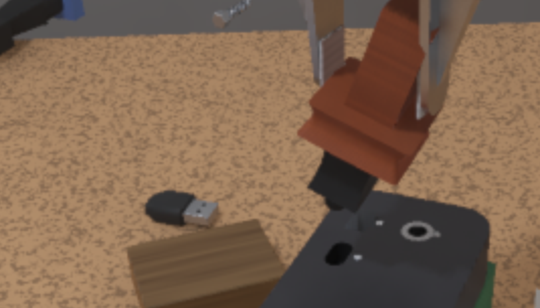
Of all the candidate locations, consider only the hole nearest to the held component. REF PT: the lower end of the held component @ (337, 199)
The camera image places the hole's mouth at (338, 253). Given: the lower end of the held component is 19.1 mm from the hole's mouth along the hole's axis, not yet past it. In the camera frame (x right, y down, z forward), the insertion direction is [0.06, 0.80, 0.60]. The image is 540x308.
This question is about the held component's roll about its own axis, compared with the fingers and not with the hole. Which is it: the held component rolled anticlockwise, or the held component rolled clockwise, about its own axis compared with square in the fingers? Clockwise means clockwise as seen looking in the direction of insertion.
Anticlockwise

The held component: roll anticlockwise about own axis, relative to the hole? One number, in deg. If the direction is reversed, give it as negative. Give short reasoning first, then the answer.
Across its lower end, its midline runs from (328, 194) to (346, 204)
Matched to the hole, that would run from (328, 194) to (346, 204)
So it's rolled about 0°
Answer: 0

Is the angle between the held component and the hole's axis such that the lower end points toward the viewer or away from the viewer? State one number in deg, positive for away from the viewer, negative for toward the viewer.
+6

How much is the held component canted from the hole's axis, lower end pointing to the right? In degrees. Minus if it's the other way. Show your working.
Lower end at (337, 199)
50 mm back along its center line: (401, 50)
If it were straight, that would be at (333, 32)
The difference has a component of 66.9 px to the right
At about 4.01 px/mm, that's 66.9 / 4.01 = 16.7 mm
Its back end leans asin(16.7 / 50) = 20° that way, so its lower end points to the left
Answer: -20
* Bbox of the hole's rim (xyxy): [324, 242, 352, 265]
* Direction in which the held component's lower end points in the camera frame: [-0.27, 0.69, 0.67]
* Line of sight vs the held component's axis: 53°
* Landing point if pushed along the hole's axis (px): (338, 253)
